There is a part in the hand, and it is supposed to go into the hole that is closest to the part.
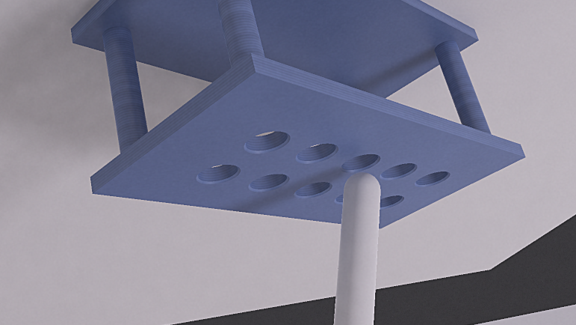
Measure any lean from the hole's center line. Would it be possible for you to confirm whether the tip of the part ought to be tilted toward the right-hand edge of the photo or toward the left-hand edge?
It ought to be tilted toward the left-hand edge.
